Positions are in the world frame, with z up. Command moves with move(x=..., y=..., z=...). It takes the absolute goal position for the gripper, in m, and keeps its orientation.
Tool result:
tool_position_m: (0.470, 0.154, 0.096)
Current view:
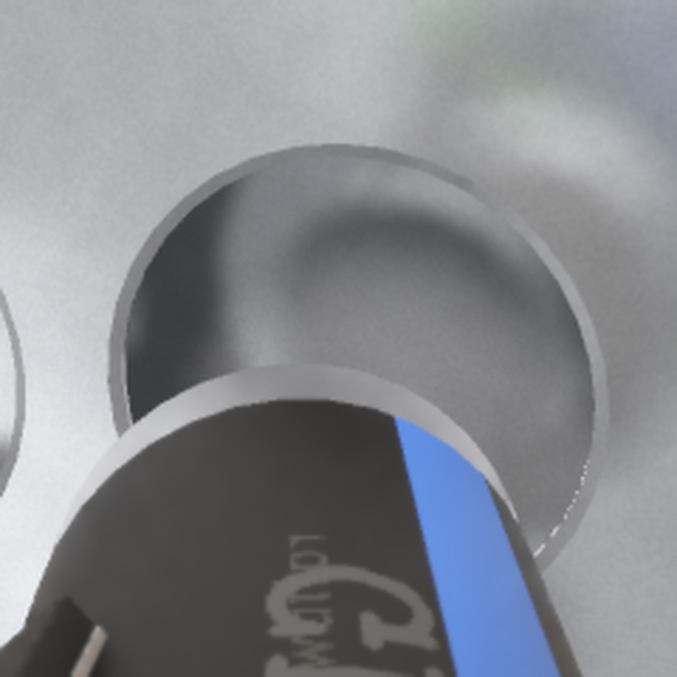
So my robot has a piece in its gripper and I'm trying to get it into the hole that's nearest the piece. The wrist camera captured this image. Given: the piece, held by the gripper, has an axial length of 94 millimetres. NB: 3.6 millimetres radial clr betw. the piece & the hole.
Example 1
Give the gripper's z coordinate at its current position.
0.096
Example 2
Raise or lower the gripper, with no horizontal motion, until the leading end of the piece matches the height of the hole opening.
move(x=0.470, y=0.154, z=0.080)
